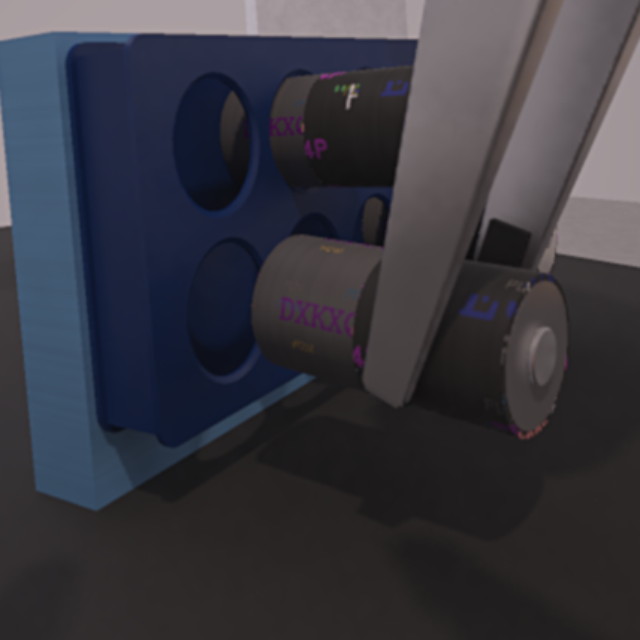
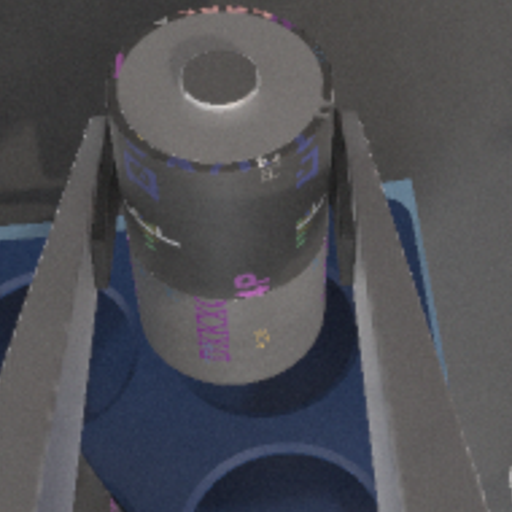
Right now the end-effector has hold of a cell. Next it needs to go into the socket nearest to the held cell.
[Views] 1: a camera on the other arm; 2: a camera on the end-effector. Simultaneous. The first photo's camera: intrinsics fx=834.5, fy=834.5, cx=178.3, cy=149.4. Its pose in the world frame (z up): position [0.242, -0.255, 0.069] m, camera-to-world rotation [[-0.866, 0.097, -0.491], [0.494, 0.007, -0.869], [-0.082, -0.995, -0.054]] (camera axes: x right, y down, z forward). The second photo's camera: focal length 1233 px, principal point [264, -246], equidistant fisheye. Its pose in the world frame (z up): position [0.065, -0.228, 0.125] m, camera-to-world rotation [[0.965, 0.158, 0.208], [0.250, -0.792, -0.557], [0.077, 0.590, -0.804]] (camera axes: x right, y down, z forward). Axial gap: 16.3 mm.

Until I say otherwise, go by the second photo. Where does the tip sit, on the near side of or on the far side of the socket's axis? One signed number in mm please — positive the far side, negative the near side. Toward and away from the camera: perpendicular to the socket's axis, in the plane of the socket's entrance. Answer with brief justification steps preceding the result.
The second photo: tip at [232, 307], socket at [264, 330]
The first photo: tip at [293, 300], socket at [231, 309]
Let g be the gap along the axis, d the offset away from the second photo's camera, and s the offset to the right in the second photo
s ≈ -4.6 mm
In the second photo it looks 5.6 mm out along the axis: 0.46 g + 0.89 d + 0.02 s = 5.6
In the first photo it looks 15.1 mm out along the axis: 0.82 g + 0.27 d - 0.51 s = 15.1
Solving: g = 16.2 mm, d = -2.0 mm
Answer: -2.0

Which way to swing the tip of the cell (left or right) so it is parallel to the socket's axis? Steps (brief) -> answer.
Tip at [232, 307]
50 mm back along its center line: [222, 131]
If it were straight, that would be at [185, 153]
The difference has a component of 41.7 px right
At about 6.7 px/mm, that's 41.7 / 6.7 = 6.2 mm
Its rear end leans asin(6.2 / 50) = 7° that way, so its tip points left
Answer: Right

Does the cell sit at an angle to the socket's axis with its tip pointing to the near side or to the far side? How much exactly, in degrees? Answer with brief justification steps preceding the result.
If it were straight, the cell would be seen about 29° from end-on
It's seen about 32° from end-on
Its rear end leans 32 - 29 = 3° to the far side, so its tip points to the near side
Answer: Near side, 3°
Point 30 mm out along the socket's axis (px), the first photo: [335, 320]
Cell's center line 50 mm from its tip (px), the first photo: [485, 343]
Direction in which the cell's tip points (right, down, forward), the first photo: [-0.70, -0.05, 0.71]
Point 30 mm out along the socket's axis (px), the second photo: [243, 254]
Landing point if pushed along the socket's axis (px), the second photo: [244, 345]
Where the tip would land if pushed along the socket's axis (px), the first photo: [240, 295]
